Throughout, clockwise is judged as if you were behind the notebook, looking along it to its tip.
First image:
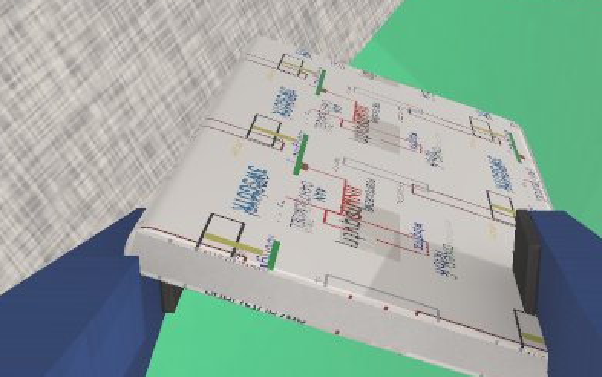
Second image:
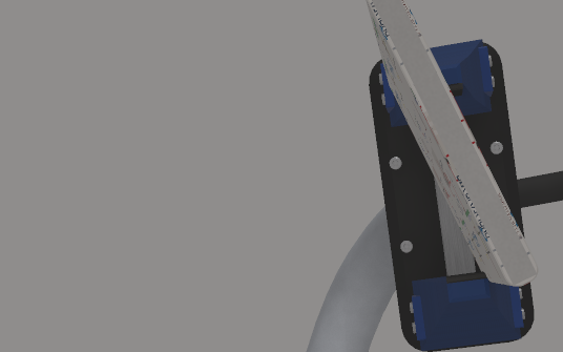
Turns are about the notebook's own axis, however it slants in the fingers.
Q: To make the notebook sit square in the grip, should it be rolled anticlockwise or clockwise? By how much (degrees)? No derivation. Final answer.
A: Anticlockwise, 18°

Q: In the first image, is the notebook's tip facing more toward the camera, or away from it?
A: Away

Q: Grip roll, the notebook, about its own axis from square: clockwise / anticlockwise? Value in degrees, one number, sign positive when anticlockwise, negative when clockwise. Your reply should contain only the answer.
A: -18
